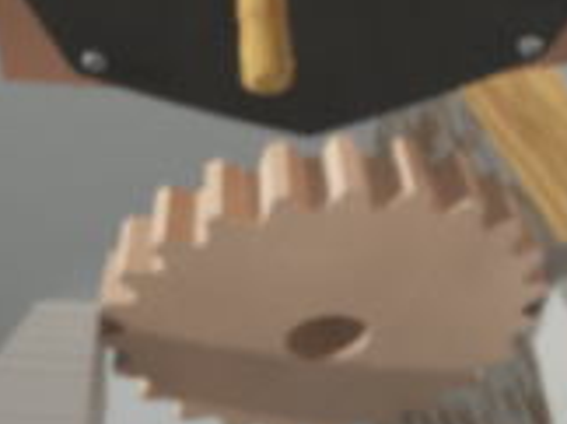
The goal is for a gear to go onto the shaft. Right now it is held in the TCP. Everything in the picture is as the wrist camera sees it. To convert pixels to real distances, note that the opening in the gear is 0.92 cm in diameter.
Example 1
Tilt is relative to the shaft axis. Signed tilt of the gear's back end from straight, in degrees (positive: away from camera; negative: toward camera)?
-11°

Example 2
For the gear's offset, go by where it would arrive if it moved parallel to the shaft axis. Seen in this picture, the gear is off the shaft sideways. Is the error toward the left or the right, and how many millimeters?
Toward the right, 4.4 mm

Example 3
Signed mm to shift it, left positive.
4.4 mm

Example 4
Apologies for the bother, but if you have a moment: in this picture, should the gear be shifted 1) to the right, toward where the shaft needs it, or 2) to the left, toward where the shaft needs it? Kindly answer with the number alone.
2

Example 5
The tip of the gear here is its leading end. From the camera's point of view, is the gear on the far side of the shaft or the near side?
The near side

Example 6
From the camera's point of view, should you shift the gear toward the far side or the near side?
The far side
